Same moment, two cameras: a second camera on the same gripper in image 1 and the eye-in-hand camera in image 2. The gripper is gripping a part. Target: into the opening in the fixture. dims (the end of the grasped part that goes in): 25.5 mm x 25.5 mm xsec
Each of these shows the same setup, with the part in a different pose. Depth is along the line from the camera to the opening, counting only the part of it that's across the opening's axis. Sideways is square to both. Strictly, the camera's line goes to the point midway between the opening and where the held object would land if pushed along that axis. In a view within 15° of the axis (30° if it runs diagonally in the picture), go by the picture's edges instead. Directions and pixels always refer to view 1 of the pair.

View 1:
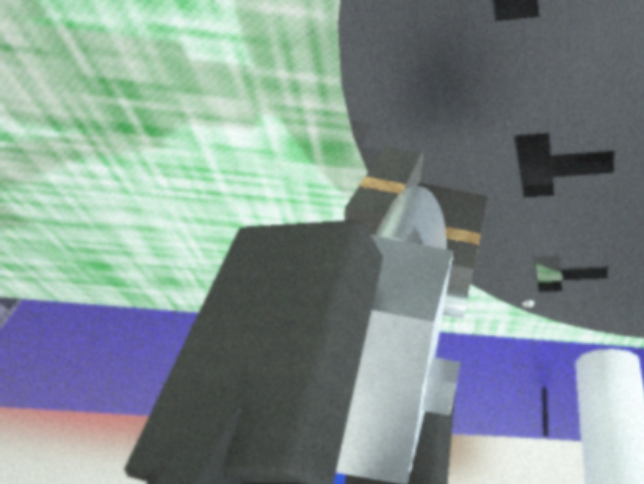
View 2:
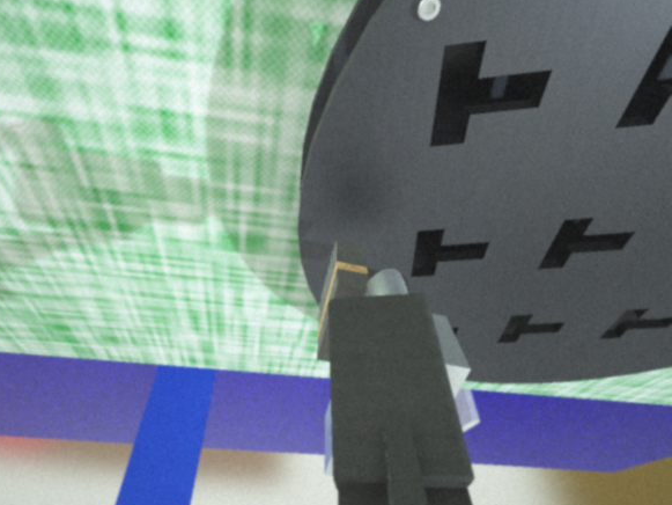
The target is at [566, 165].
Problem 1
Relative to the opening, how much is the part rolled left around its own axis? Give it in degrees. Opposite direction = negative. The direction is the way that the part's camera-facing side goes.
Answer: -17

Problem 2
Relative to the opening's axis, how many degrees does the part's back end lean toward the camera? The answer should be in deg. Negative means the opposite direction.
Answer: 21
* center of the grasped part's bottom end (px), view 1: [434, 199]

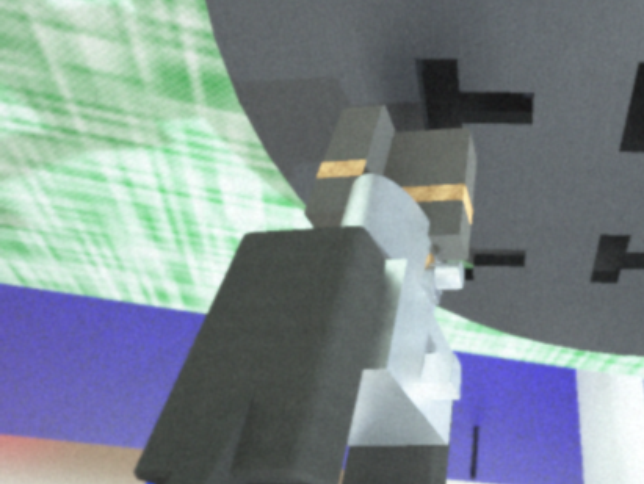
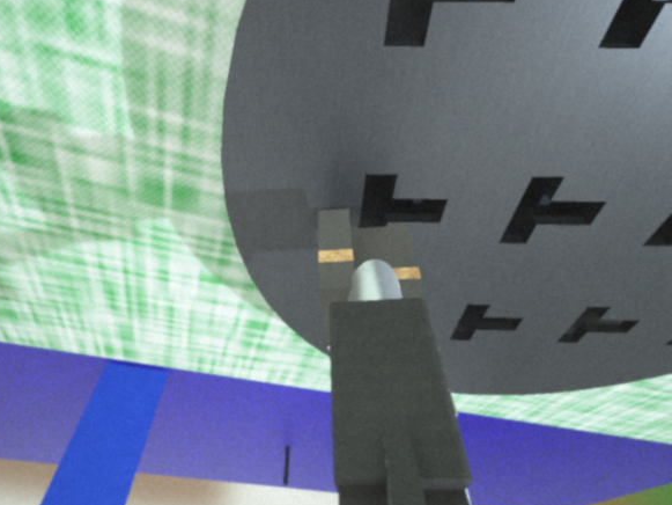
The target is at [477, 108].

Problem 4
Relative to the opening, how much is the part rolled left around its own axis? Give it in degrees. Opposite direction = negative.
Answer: 6

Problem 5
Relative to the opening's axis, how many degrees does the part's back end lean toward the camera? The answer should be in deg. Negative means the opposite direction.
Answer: -4
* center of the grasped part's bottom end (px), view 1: [418, 144]

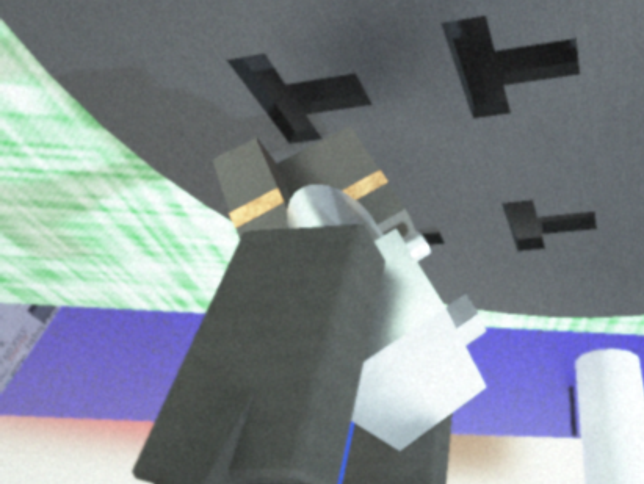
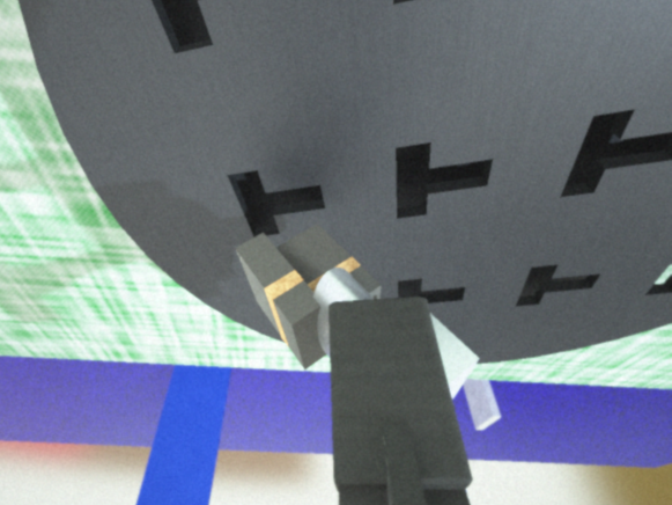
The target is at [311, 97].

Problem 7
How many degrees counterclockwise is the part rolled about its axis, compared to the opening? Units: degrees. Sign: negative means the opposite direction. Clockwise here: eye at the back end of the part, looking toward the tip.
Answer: -4

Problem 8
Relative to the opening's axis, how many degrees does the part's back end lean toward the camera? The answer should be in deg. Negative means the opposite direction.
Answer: 21
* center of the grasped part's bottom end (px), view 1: [303, 165]
